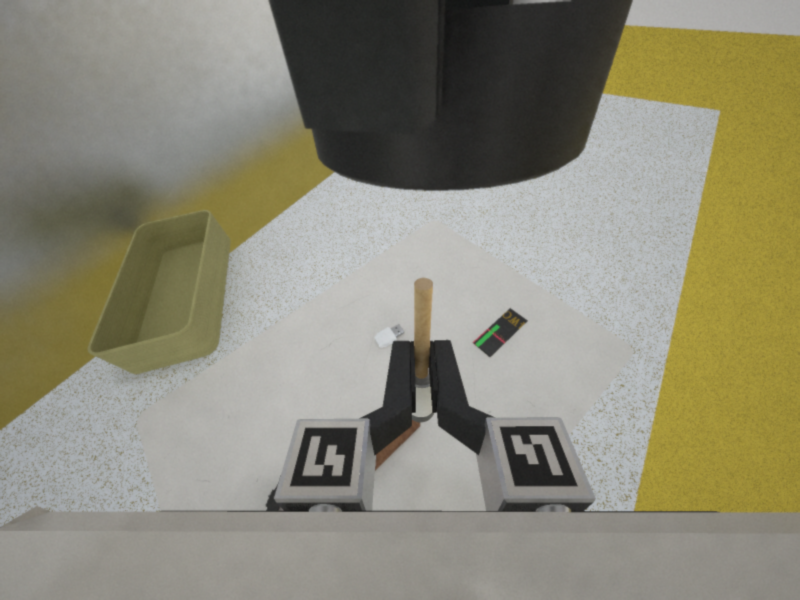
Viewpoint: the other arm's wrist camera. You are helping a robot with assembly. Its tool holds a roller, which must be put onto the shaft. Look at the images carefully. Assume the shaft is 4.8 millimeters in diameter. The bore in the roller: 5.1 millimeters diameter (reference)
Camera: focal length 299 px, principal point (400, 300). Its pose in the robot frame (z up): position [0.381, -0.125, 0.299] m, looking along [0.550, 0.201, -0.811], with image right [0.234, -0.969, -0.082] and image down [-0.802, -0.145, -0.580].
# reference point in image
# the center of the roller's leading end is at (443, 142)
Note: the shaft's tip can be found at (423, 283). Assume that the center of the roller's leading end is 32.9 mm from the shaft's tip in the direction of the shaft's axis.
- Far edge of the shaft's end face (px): (424, 277)
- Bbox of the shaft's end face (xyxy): [414, 277, 433, 290]
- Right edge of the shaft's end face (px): (433, 284)
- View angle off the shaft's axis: 50°
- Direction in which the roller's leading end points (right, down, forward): [0.06, 0.74, 0.67]
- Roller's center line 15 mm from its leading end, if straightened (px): (451, 18)
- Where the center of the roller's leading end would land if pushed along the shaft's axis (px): (434, 291)
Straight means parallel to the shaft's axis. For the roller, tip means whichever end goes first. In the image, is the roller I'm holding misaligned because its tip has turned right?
Yes
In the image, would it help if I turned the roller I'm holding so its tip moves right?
No
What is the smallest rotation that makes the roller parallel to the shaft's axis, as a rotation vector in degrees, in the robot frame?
[2, -1, 0]
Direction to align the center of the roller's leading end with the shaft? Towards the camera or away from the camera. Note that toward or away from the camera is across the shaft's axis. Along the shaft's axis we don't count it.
Away
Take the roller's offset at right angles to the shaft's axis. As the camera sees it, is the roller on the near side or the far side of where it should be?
the near side
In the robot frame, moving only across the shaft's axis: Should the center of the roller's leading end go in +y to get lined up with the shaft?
Yes
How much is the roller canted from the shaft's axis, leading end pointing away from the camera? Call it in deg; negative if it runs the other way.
-1
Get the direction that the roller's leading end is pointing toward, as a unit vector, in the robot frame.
[-0.21, -0.03, -0.98]
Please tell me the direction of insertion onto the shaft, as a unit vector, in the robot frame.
[-0.20, 0.00, -0.98]
